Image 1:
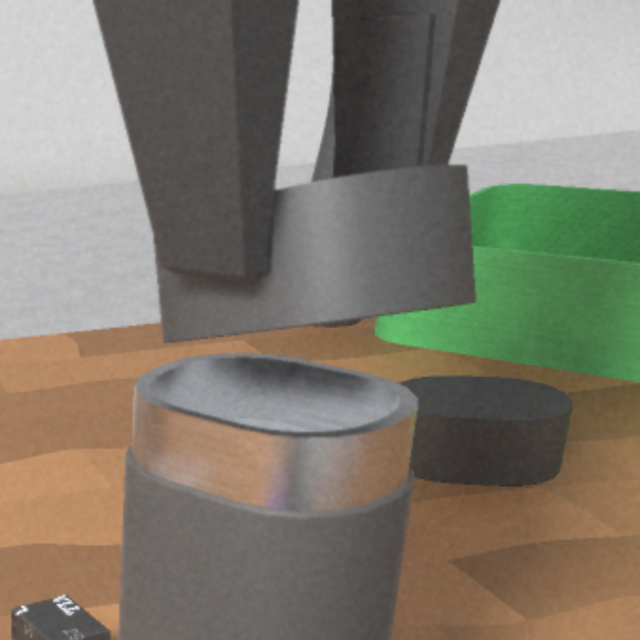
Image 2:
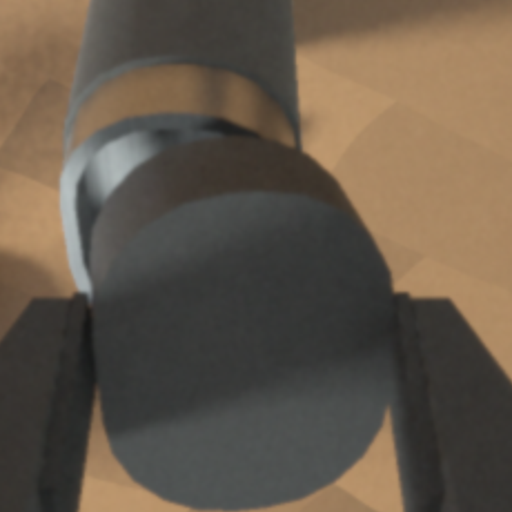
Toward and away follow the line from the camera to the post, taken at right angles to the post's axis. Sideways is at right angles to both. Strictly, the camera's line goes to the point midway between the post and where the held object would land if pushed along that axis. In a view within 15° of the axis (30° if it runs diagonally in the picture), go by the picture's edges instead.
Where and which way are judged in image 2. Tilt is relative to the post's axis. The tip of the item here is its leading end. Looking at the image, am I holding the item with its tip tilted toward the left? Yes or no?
Yes

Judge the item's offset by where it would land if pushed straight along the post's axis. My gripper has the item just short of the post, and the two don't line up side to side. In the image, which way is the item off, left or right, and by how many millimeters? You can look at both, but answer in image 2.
Right, 7 mm

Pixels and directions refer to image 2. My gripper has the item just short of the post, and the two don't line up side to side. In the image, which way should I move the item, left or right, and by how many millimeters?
Left, 7 mm

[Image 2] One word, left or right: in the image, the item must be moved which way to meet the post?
left

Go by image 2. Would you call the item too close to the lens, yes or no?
No

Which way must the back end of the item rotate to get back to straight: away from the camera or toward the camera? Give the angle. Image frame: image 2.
Away from the camera, 17°

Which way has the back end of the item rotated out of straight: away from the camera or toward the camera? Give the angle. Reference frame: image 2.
Toward the camera, 17°
